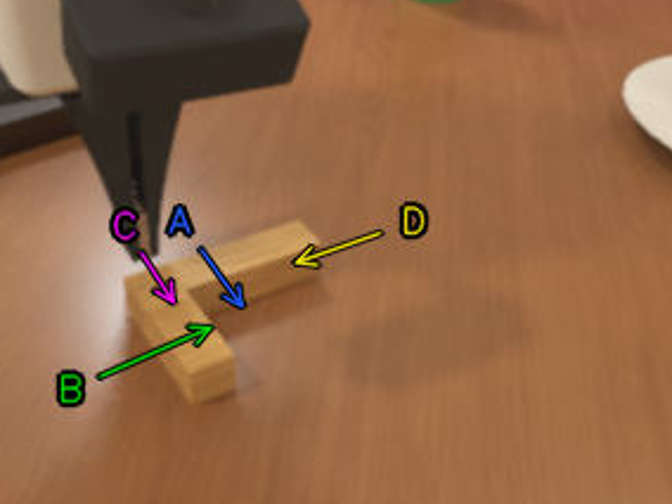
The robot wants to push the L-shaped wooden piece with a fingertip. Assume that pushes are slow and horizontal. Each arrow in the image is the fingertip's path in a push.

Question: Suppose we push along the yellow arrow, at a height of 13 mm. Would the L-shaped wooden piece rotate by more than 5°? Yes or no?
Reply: No
